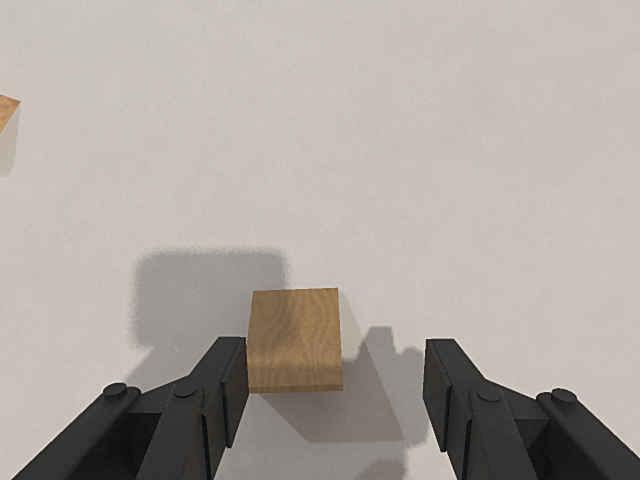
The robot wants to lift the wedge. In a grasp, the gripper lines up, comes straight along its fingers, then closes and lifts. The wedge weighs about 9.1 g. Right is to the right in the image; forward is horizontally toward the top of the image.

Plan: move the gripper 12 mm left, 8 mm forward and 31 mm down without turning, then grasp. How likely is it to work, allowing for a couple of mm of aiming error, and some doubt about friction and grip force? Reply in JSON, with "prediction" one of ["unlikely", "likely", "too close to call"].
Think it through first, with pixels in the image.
Open fingertips: [232, 340] and [369, 341]
Their height above the table: 10 mm
Way in: clear.
The fingers overlap it by 18 mm from their tips.
Width at the pads: 33 mm
Once gripped, the pads press on it head-on.
Weight: about 9.1 g
Center of mass: [295, 349]
The pads can hold that.
Answer: {"prediction": "likely"}

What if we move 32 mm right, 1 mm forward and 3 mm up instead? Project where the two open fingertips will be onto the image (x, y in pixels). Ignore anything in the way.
[359, 361] and [542, 363]
